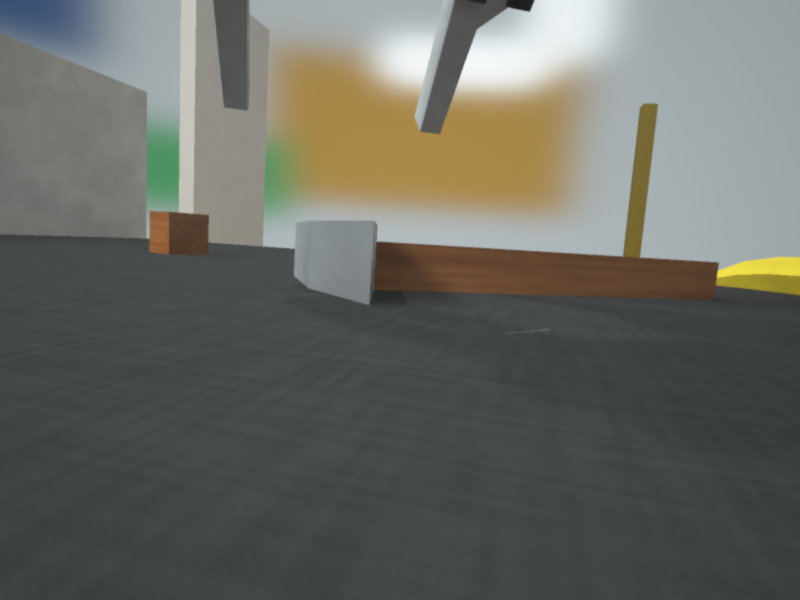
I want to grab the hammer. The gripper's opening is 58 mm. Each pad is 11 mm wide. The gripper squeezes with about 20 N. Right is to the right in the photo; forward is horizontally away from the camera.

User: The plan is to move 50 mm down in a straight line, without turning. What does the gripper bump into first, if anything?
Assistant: The hammer
